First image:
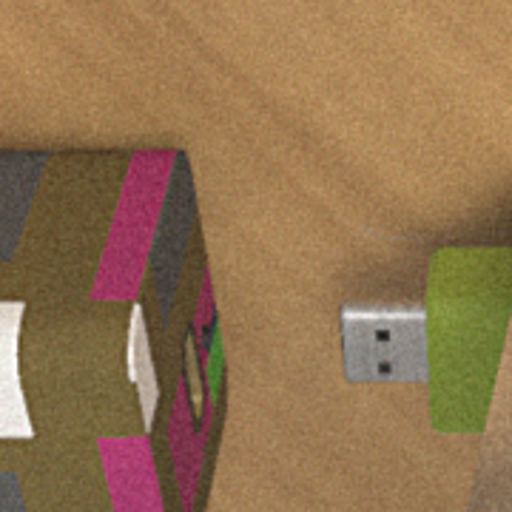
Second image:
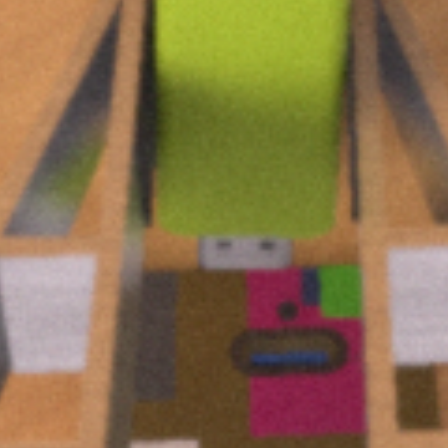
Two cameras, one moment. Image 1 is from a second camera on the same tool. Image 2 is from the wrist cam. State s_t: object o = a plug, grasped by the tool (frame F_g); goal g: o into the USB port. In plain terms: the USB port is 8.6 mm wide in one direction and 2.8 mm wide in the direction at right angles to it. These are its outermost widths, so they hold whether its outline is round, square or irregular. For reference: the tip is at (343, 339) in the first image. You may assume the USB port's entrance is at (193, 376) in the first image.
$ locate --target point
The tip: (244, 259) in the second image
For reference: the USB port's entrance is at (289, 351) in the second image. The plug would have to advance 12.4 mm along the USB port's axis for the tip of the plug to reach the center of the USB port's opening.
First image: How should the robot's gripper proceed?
Twist the plug 2° anticlockwise, as seen from its back end. Shift the plug 3 mm toward the bottom of the picture and 3 mm away from the viewer. Then slide it straight in.
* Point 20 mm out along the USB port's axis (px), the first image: (442, 375)
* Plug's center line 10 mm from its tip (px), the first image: (469, 340)
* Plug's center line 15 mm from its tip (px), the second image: (248, 137)
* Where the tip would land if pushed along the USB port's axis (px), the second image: (245, 350)
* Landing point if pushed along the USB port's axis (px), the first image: (187, 340)
